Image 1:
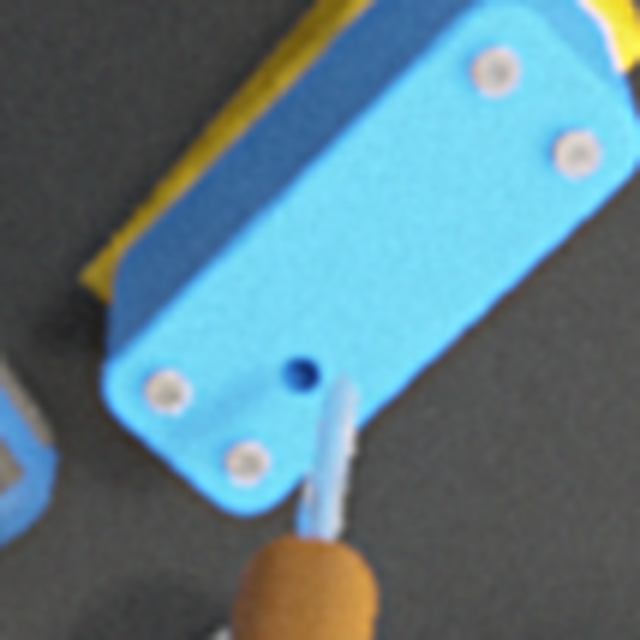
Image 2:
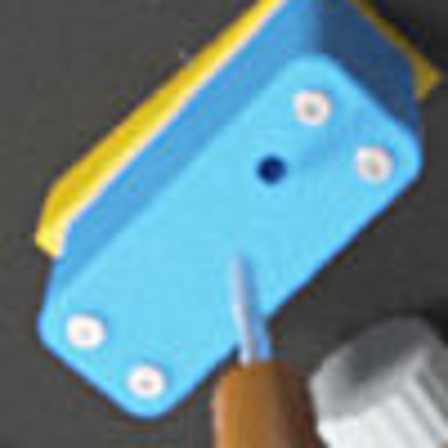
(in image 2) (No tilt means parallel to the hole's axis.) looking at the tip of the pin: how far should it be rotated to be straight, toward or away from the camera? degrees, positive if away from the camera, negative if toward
-1.9°
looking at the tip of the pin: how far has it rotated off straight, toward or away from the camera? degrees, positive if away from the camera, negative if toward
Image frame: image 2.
+1.9°
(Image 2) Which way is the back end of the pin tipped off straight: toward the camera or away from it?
The back end is tipped toward the camera.
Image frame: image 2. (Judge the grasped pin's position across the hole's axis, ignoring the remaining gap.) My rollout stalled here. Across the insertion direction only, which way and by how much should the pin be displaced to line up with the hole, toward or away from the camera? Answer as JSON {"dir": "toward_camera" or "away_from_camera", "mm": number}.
{"dir": "toward_camera", "mm": 5.6}
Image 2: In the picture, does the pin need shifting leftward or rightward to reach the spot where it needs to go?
It needs shifting rightward.
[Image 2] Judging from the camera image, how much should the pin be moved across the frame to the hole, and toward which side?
3.2 mm toward the right
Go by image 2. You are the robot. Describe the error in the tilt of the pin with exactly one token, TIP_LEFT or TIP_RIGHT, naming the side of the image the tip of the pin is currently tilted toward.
TIP_LEFT
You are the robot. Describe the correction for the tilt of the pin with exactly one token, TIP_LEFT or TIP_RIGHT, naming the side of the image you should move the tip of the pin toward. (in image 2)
TIP_RIGHT
